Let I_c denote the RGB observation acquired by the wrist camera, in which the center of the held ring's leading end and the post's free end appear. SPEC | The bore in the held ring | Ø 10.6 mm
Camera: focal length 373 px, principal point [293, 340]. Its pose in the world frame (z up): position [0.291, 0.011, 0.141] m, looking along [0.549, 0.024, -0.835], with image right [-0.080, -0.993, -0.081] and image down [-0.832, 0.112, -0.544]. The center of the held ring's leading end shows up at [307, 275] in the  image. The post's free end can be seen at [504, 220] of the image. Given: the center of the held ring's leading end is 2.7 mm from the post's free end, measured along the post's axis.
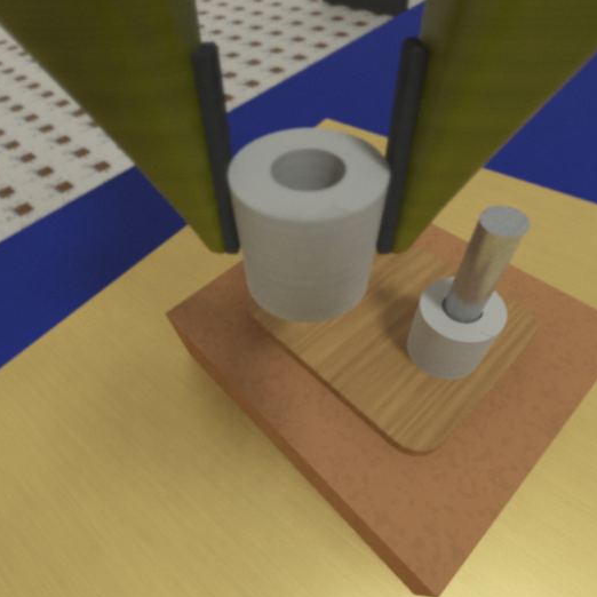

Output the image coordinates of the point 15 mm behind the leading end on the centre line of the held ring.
[307, 206]
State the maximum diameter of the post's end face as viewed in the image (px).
51
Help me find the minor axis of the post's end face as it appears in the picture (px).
30
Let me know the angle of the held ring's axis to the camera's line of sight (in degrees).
44
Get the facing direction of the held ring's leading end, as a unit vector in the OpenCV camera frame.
[0.03, 0.56, 0.83]
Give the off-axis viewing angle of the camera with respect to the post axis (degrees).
54
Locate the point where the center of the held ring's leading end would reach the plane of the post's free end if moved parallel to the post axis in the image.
[308, 285]
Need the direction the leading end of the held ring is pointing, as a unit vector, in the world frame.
[-0.02, 0.06, -1.00]
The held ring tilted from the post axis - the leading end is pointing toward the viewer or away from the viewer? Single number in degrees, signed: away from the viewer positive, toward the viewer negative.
-2
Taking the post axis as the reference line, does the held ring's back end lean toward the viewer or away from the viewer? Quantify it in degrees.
2° away
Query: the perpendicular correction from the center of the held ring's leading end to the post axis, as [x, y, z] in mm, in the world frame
[11.3, -41.8, 0.0]
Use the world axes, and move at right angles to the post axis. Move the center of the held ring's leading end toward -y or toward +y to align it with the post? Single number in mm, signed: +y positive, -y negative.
-41.8
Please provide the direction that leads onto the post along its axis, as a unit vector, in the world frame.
[0.00, 0.00, -1.00]
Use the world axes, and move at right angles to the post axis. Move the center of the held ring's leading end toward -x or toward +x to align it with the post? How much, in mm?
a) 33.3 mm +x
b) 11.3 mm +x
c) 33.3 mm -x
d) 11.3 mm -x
b
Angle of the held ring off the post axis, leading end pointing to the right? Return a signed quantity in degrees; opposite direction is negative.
-3
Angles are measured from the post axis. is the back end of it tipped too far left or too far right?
right
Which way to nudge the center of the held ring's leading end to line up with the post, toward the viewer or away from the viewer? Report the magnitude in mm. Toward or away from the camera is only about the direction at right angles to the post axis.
27.1 mm away
